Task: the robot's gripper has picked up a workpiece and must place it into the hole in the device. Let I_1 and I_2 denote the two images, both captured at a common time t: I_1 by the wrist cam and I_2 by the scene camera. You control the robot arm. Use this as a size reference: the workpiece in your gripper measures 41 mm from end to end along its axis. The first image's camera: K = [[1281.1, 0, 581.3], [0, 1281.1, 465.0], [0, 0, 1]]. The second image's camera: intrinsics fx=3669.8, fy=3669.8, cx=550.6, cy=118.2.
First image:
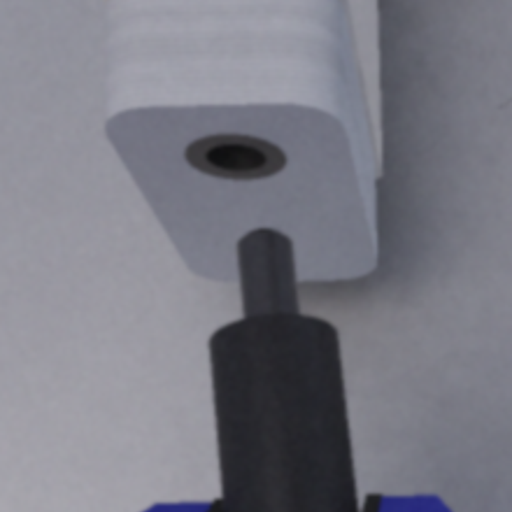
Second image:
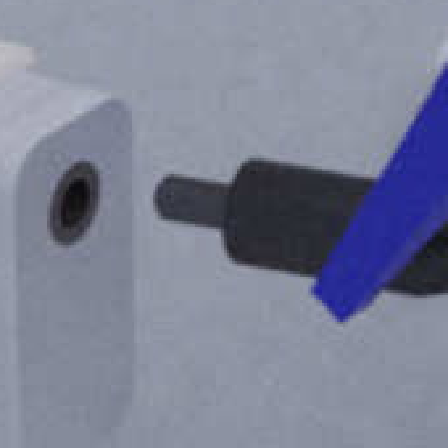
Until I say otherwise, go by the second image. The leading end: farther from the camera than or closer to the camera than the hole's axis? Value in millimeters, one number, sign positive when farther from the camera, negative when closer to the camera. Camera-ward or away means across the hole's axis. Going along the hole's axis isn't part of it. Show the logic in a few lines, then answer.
The second image: leading end at (161, 195), hole at (74, 203)
The first image: leading end at (263, 237), hole at (236, 157)
Let g be the gap along the axis, d the offset away from the second image's camera, and s the offset downward in the second image
s ≈ -3.7 mm
In the second image it looks 9.2 mm out along the axis: 0.85 g + 0.52 d = 9.2
In the first image it looks 2.6 mm across the axis (right is positive): 0.94 d - 0.35 s = 2.6
Solving: g = 10.0 mm, d = 1.4 mm
=> 1.4
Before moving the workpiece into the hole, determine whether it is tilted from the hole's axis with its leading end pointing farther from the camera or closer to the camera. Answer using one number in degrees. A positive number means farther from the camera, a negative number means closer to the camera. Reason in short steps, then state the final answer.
Leading end at (161, 195)
30 mm back along its center line: (399, 238)
If it were straight, that would be at (386, 262)
The difference has a component of 6.2 px farther from the camera
At about 4.04 px/mm, that's 6.2 / 4.04 = 1.5 mm
Its tail end leans asin(1.5 / 30) = 3° that way, so its leading end points closer to the camera
=> -3
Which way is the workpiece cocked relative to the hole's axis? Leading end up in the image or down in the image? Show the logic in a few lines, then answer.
Leading end at (161, 195)
30 mm back along its center line: (399, 238)
If it were straight, that would be at (386, 262)
The difference has a component of 26.8 px up in the image
At about 9.02 px/mm, that's 26.8 / 9.02 = 3.0 mm
Its tail end leans asin(3.0 / 30) = 6° that way, so its leading end points down in the image
=> Down
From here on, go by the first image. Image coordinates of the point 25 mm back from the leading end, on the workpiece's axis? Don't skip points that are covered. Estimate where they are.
(288, 478)
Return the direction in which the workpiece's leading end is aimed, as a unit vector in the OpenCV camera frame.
[-0.16, -0.95, 0.27]
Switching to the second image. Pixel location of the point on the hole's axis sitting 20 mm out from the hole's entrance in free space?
(220, 247)
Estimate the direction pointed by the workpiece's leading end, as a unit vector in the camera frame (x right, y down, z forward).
[-0.92, -0.15, 0.37]
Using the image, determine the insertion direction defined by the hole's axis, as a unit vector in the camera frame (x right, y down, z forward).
[-0.88, -0.24, 0.42]
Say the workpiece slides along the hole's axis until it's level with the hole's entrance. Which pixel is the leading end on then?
(90, 174)
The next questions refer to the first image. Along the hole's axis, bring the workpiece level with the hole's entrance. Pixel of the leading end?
(263, 145)
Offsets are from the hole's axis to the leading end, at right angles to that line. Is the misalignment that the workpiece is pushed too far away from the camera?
No
